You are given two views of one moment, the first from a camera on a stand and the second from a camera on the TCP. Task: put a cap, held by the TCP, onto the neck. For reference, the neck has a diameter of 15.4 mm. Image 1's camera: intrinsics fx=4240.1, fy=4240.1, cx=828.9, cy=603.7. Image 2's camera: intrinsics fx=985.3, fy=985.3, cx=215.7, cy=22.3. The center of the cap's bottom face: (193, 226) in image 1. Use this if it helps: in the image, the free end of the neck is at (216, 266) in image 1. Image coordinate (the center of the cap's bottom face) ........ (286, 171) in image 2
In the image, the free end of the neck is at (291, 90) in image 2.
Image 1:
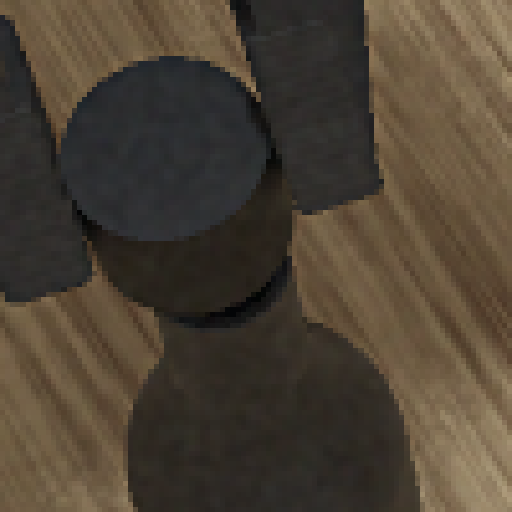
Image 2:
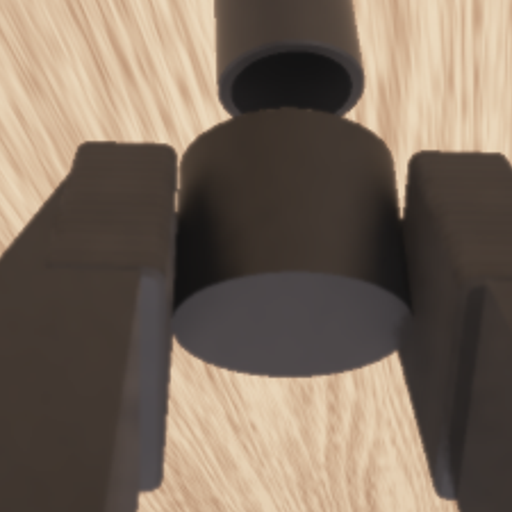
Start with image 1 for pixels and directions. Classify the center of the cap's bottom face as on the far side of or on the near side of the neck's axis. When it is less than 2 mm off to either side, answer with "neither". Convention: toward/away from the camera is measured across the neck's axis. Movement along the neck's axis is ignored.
neither
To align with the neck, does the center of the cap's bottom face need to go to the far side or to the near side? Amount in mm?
Far side, 0.4 mm
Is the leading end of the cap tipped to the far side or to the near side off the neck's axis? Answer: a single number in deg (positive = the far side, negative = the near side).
1
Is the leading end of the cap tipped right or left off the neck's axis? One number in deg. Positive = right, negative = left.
2
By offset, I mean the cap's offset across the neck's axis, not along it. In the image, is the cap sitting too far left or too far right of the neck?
Left
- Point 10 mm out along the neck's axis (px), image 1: (203, 218)
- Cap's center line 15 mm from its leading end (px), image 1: (166, 153)
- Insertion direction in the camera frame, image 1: [0.00, 0.42, 0.91]
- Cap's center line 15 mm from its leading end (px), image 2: (291, 317)
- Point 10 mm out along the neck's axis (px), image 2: (299, 172)
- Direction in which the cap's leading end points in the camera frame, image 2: [0.02, -0.74, 0.67]
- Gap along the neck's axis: 9.6 mm
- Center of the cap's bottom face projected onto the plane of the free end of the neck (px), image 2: (279, 93)
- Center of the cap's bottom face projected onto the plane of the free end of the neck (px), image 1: (206, 272)
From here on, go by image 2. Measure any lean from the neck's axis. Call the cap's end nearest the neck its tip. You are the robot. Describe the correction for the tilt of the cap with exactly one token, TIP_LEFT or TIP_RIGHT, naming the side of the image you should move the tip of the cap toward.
TIP_LEFT
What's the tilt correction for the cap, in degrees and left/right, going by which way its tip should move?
3° left
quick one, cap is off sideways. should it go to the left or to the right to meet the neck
to the right
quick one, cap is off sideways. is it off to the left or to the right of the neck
to the left
